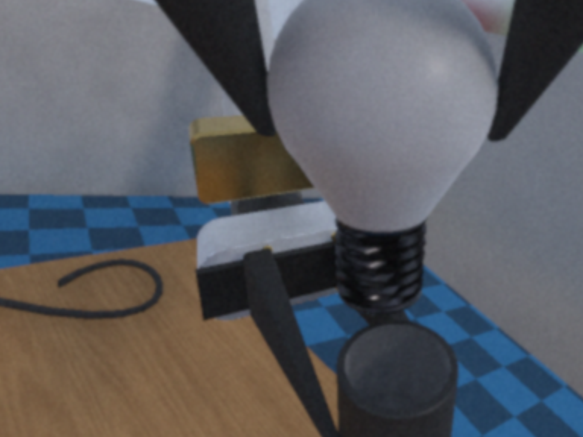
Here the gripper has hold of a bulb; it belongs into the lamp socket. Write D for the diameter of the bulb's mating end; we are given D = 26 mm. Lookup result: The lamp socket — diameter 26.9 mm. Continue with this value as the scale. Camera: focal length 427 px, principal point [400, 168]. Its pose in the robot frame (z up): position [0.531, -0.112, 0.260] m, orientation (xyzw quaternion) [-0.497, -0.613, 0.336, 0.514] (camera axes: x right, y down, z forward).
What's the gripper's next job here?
Swing the bulb's tail end 2° nearer to the camera, pivoting on its leading end. Shift the bulb 5.5 mm to the right and 20.9 mm nearer to the camera. Then push it straight in.

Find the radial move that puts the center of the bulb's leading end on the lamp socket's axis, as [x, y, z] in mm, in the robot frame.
[20.9, 5.7, -1.0]

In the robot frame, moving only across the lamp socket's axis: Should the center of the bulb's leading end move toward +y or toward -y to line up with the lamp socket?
+y

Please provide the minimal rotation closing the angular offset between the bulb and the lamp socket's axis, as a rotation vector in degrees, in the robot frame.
[0, 2, 1]

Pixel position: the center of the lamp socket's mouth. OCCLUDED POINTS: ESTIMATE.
[397, 361]

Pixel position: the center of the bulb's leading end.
[379, 288]

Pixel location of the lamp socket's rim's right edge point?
[449, 362]

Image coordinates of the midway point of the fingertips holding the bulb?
[382, 133]

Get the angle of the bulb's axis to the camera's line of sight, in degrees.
55°

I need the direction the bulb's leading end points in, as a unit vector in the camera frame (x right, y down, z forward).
[-0.03, 0.94, 0.34]

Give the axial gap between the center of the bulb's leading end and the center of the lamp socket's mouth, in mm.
6.4 mm

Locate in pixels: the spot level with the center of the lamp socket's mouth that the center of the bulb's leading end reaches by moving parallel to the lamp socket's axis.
[379, 306]

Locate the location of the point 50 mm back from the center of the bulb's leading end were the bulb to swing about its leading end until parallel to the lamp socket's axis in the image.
[383, 126]
